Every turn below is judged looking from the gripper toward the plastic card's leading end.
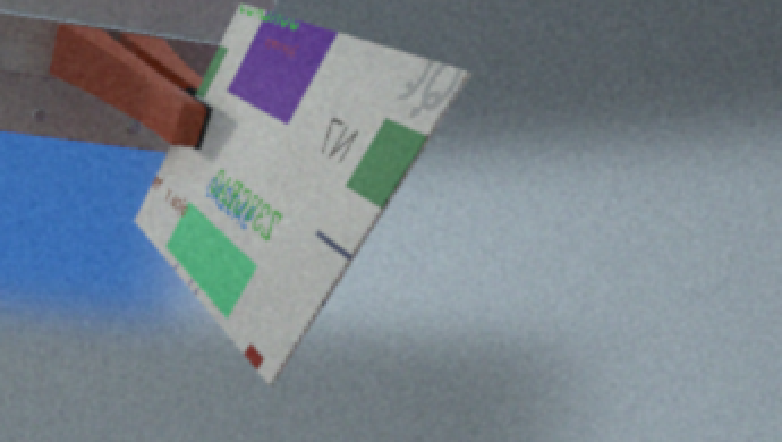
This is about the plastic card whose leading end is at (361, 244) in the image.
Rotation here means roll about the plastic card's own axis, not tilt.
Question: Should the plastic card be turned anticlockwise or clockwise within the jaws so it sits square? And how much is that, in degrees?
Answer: 11.5° clockwise
